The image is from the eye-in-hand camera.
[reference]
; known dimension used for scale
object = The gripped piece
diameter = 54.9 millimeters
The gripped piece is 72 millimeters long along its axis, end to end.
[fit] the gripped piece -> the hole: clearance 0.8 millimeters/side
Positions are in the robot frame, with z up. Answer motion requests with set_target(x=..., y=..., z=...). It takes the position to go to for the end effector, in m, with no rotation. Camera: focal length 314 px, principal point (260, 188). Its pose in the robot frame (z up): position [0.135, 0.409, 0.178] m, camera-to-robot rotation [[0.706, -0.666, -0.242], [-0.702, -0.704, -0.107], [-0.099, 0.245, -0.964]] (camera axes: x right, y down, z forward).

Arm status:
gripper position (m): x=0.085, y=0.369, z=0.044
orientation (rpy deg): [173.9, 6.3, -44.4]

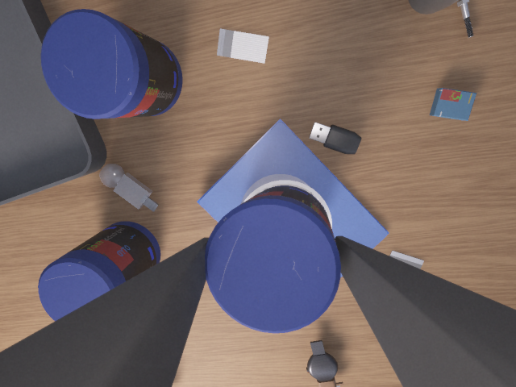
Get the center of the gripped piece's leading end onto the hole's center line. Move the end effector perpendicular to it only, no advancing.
set_target(x=0.085, y=0.369, z=0.044)
